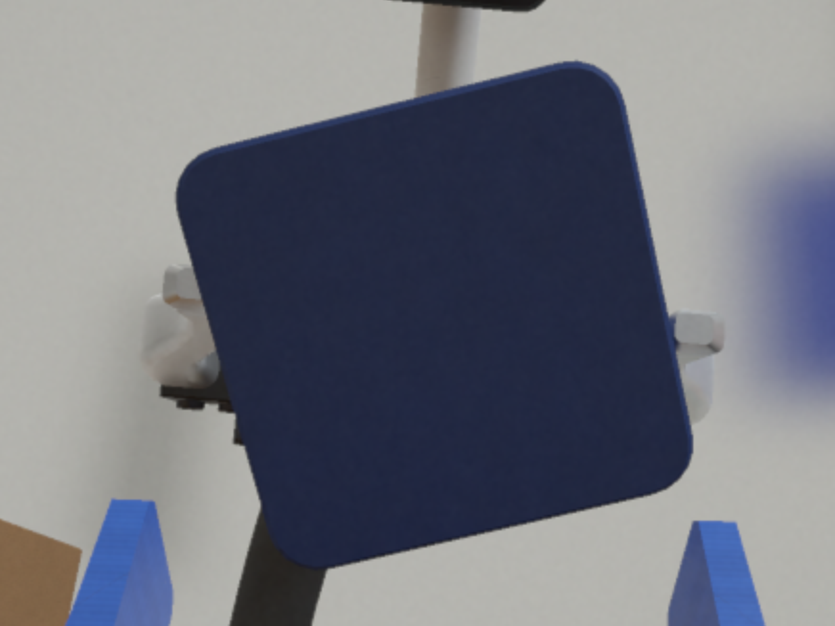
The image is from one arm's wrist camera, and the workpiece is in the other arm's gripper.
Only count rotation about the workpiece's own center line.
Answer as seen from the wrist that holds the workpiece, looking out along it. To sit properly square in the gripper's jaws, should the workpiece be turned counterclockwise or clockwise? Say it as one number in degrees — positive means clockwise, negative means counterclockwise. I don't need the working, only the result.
-19
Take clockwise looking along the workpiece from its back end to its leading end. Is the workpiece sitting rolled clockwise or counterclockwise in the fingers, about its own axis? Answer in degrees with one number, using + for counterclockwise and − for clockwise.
-19
